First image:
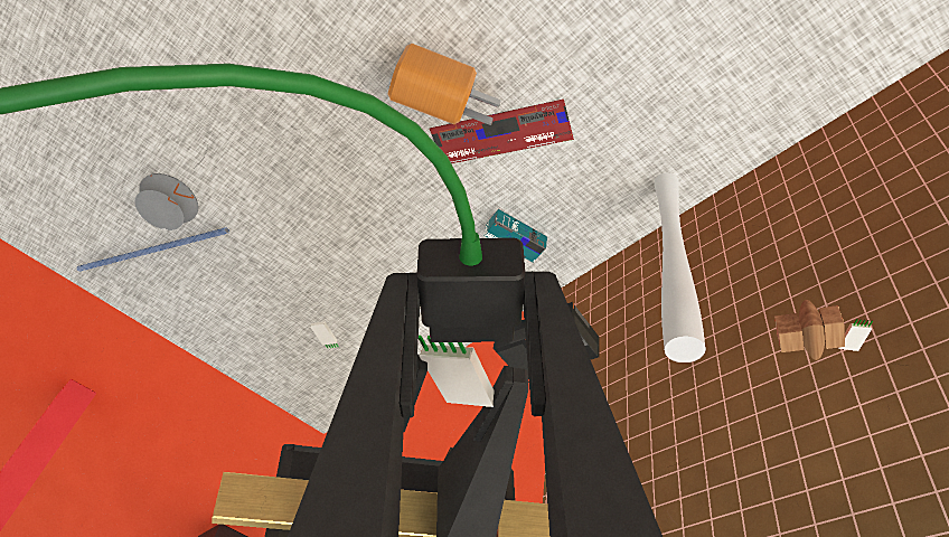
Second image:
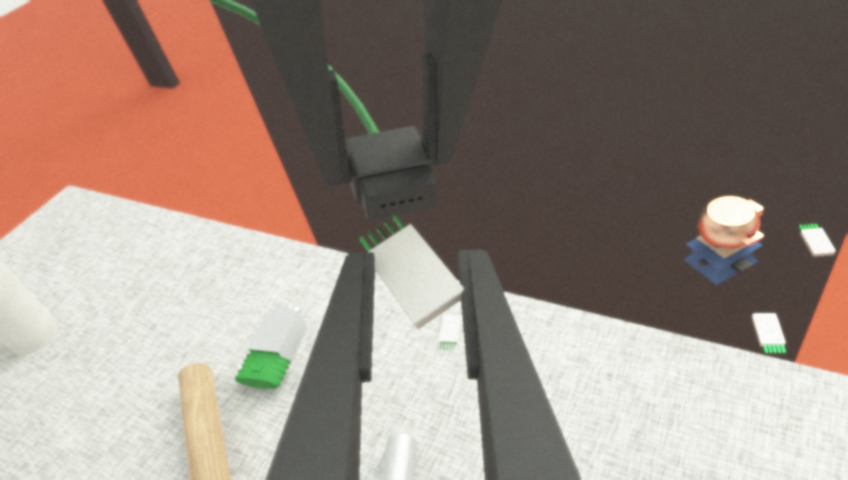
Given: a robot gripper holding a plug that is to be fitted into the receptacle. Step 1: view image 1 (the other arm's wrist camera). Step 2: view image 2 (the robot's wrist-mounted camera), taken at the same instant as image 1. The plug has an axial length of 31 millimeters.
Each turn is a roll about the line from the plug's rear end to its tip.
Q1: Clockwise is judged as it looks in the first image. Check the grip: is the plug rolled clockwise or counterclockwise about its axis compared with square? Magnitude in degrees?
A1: 15° clockwise
